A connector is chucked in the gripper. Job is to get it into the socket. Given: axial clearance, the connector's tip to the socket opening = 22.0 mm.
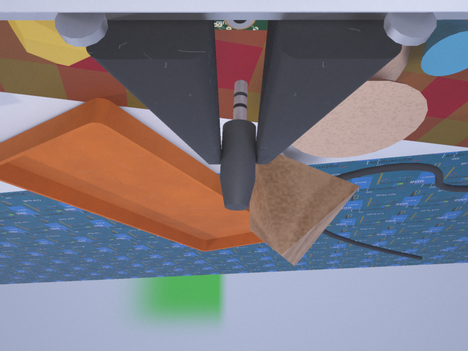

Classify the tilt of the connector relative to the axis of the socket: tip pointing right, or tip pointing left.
right

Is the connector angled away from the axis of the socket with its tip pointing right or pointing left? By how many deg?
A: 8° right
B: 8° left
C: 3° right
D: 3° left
C
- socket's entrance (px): [239, 18]
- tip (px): [241, 82]
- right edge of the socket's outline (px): [247, 17]
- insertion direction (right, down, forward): [-0.01, -0.93, 0.36]
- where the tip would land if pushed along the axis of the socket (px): [240, 19]
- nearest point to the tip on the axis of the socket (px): [241, 80]
